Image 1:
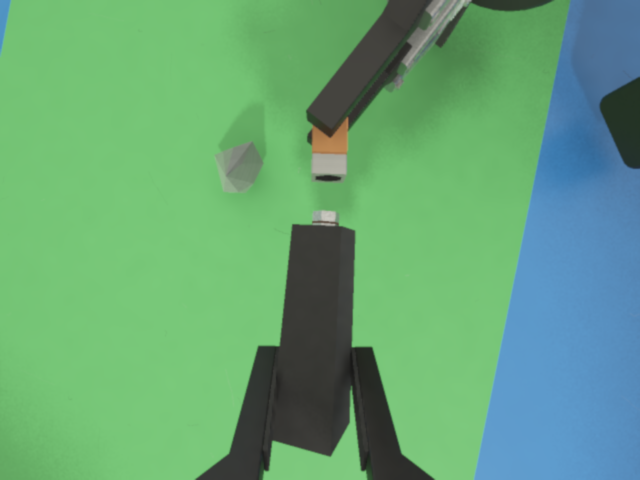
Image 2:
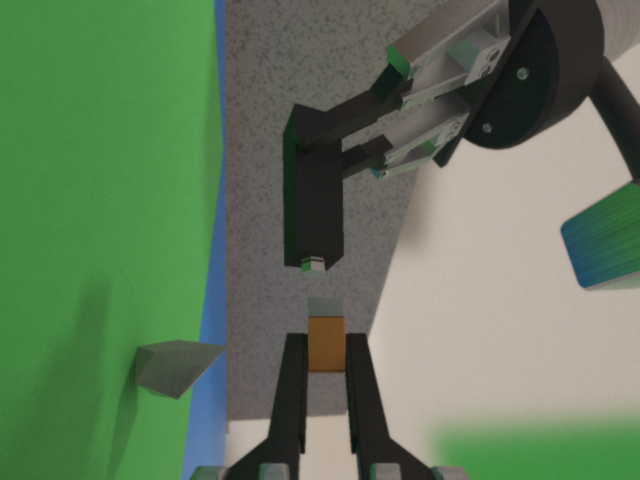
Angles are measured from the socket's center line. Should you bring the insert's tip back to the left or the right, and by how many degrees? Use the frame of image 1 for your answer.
The left, 2°
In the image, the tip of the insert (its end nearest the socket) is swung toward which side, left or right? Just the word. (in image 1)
right
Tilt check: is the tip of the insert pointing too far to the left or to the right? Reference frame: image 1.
right
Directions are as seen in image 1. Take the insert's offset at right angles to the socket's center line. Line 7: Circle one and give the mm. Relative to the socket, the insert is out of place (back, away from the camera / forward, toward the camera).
Back, away from the camera, 4.7 mm
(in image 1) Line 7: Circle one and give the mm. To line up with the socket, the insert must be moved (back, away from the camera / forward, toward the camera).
Forward, toward the camera, 4.7 mm
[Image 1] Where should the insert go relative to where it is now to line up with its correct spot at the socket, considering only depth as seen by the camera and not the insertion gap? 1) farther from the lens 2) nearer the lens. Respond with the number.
2
